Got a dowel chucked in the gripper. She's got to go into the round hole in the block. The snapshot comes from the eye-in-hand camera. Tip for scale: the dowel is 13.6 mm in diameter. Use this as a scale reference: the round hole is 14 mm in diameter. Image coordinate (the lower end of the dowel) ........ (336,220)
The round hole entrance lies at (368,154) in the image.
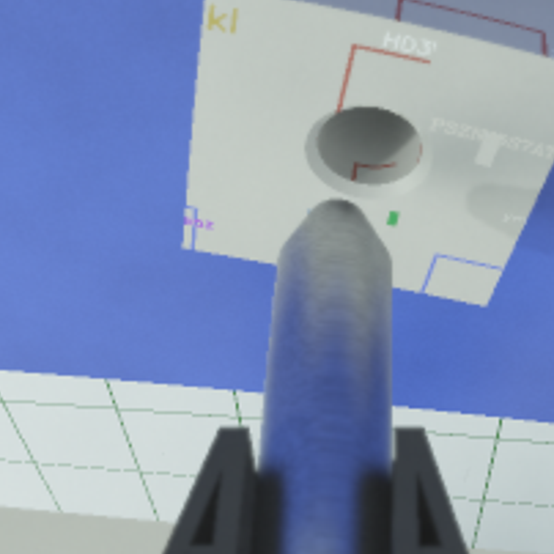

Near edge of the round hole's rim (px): (375,114)
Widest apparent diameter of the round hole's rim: 107 px
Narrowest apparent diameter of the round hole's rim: 77 px
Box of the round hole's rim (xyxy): [315, 113, 421, 191]
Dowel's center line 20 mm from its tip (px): (330,340)
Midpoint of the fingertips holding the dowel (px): (324,468)
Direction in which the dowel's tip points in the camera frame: [0.00, -0.84, 0.54]
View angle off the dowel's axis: 42°
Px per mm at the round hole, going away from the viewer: 5.6
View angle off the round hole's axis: 42°
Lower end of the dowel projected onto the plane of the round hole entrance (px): (347,155)
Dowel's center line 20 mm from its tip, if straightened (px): (316,347)
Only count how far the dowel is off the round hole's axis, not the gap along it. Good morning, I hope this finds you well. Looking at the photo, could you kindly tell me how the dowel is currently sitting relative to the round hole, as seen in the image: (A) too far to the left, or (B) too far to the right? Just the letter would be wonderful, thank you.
A
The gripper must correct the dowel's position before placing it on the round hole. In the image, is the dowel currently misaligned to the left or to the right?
To the left
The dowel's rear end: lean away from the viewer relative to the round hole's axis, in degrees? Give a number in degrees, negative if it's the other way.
-5
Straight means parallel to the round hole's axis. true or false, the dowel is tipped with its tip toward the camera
false
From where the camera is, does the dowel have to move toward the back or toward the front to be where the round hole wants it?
front
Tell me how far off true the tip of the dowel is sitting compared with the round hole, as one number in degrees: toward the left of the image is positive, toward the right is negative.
4°
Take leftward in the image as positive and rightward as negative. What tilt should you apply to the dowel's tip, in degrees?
-4°
